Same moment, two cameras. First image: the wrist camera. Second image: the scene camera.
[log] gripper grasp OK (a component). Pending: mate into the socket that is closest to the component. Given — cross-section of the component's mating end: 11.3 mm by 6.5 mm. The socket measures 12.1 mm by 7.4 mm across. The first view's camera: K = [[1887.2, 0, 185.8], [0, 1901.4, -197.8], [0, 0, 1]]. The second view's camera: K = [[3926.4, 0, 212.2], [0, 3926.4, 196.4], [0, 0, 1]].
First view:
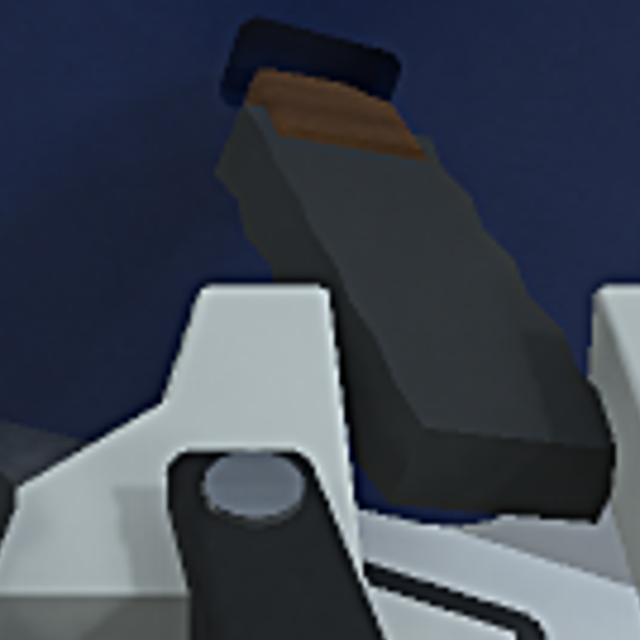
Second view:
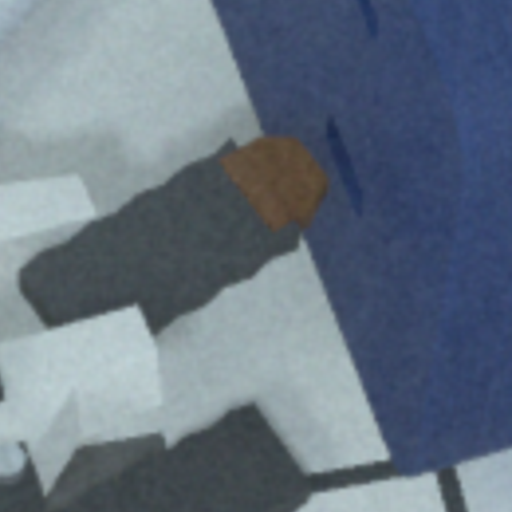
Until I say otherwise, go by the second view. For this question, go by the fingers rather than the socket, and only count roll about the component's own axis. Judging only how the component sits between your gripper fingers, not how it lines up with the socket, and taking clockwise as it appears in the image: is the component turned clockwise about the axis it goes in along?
Yes
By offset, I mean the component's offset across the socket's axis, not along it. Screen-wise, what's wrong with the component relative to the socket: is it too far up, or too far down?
It's too far up on the screen.
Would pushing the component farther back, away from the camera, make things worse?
Yes
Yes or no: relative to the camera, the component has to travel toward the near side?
Yes
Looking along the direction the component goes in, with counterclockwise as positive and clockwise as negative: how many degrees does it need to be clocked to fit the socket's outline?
4°
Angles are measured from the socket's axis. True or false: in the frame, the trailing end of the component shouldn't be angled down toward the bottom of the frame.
True
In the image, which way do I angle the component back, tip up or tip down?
Tip down
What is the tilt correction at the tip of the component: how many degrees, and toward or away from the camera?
8° toward the camera
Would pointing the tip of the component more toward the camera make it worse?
No
